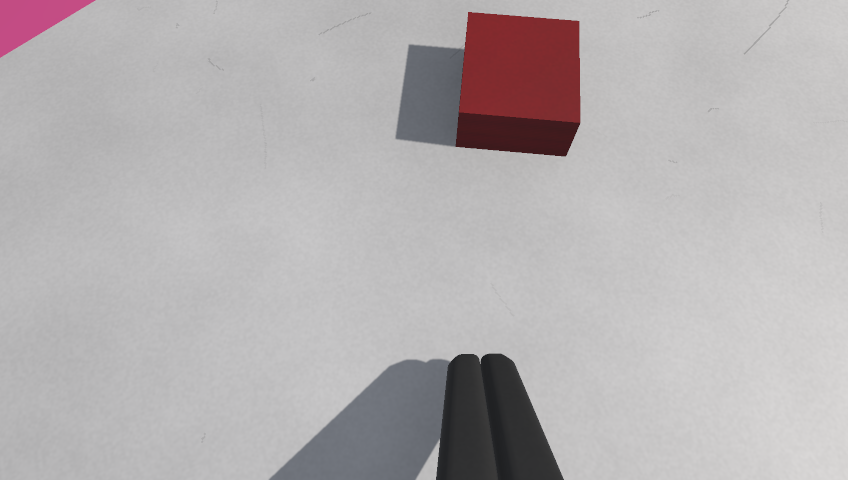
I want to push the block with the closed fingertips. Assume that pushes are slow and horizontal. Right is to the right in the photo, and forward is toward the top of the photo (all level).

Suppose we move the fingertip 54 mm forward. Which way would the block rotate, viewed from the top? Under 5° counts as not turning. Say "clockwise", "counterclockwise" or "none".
clockwise

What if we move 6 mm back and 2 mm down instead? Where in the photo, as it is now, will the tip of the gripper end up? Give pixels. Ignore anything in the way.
(479, 406)
